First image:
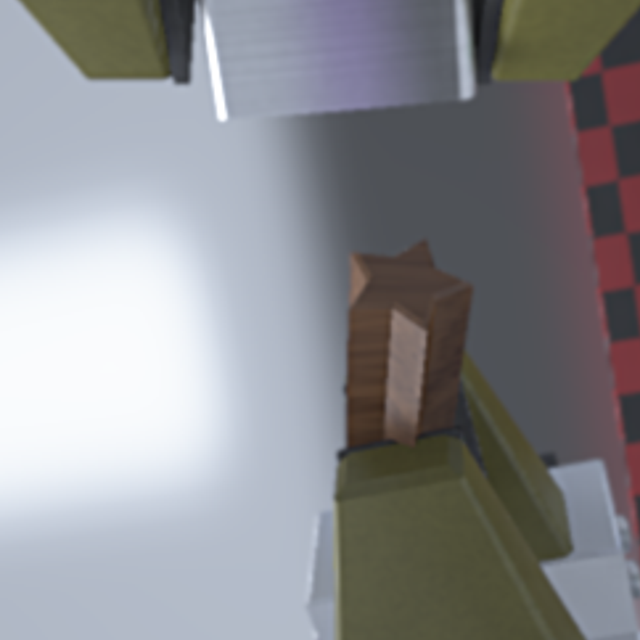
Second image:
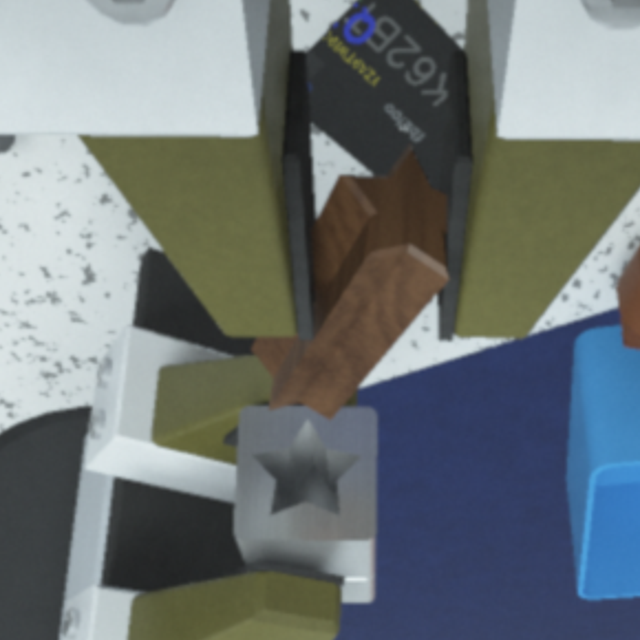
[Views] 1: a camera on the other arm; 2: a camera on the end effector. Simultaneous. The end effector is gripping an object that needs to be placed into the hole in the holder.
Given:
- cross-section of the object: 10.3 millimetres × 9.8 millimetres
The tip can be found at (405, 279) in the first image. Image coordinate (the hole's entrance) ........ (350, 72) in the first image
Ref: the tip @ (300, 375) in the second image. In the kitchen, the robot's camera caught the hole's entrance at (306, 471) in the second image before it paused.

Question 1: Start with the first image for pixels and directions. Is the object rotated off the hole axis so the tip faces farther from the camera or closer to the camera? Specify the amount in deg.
Closer, 20 degrees

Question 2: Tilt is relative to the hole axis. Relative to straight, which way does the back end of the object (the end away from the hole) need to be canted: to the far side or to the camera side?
Camera side

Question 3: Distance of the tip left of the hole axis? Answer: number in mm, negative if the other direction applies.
-2.7

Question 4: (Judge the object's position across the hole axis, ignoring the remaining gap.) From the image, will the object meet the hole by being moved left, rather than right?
Yes

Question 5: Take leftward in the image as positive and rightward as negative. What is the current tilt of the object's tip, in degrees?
-6°

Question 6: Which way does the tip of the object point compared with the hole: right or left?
Right
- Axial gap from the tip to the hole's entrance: 16.6 mm
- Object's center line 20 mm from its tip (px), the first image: (393, 431)
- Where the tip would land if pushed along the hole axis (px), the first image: (388, 67)
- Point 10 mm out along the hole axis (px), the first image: (363, 205)

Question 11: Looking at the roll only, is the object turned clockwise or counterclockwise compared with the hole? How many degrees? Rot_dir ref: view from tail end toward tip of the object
0 degrees
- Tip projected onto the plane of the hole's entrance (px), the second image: (310, 450)
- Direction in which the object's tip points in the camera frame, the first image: [0.00, -0.60, -0.80]
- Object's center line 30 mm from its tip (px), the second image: (408, 212)
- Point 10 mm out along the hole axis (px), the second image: (300, 431)

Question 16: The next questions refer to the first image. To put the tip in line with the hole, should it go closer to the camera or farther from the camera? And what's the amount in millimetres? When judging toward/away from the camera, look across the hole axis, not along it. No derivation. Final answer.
Closer, 0.2 mm

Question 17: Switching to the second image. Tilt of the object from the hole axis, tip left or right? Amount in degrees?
Left, 18 degrees

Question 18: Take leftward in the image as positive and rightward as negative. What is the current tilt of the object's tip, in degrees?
18°
